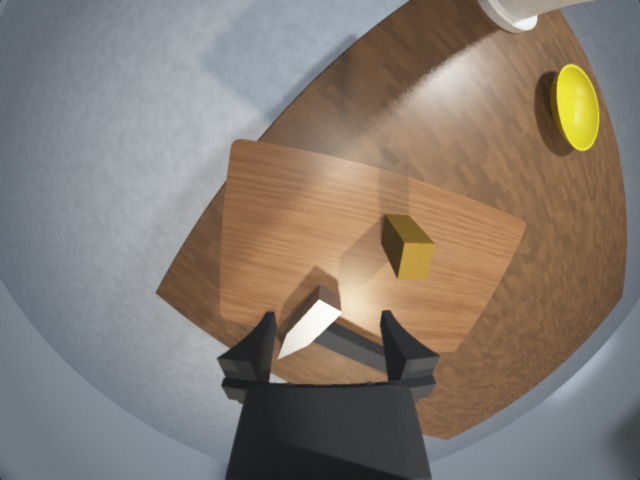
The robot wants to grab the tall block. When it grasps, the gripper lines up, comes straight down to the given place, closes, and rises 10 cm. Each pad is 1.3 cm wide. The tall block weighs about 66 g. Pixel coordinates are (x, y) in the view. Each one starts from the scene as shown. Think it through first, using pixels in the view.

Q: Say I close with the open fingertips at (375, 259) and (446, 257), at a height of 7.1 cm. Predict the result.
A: Way in: clear.
The fingers overlap it by 0.3 cm from their tips.
Width at the pads: 2.7 cm
Once gripped, the pads press on it head-on.
Weight: about 66 g
Center of mass: (404, 243), 0.2 cm horizontally from the middle of where it's gripped
The pads can hold that.
Answer: It's held firmly, and lifts cleanly.

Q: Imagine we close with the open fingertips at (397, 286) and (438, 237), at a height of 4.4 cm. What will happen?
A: Way in: clear.
The fingers overlap it by 3.0 cm from their tips.
They meet a corner or a slope.
That's too steep for friction to hold.
Answer: It slips out as the fingers close.

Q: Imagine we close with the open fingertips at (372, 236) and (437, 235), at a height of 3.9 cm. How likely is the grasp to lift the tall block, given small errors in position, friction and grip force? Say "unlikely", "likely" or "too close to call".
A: Way in: clear.
The fingers overlap it by 3.5 cm from their tips.
Width at the pads: 2.8 cm
Once gripped, the pads press on it head-on.
Weight: about 66 g
Center of mass: (404, 243), 0.8 cm horizontally from the middle of where it's gripped
The pads can hold that.
Answer: likely

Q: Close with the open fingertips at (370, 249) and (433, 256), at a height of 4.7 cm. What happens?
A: Way in: clear.
The fingers overlap it by 2.7 cm from their tips.
Width at the pads: 2.8 cm
Once gripped, the pads press on it head-on.
Weight: about 66 g
Center of mass: (404, 243), 0.6 cm horizontally from the middle of where it's gripped
The pads can hold that.
Answer: It's held firmly, and lifts cleanly.

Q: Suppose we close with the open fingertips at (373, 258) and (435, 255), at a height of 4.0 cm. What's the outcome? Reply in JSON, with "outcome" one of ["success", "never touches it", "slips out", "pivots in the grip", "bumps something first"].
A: Way in: clear.
The fingers overlap it by 3.5 cm from their tips.
Width at the pads: 2.7 cm
Once gripped, the pads press on it head-on.
Weight: about 66 g
Center of mass: (404, 243), 1.5 cm horizontally from the middle of where it's gripped
The pads can hold that.
Answer: {"outcome": "success"}

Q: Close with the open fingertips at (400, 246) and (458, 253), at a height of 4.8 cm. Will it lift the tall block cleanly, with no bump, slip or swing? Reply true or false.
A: Way in: a finger hits the tall block at (402, 264).
Answer: false
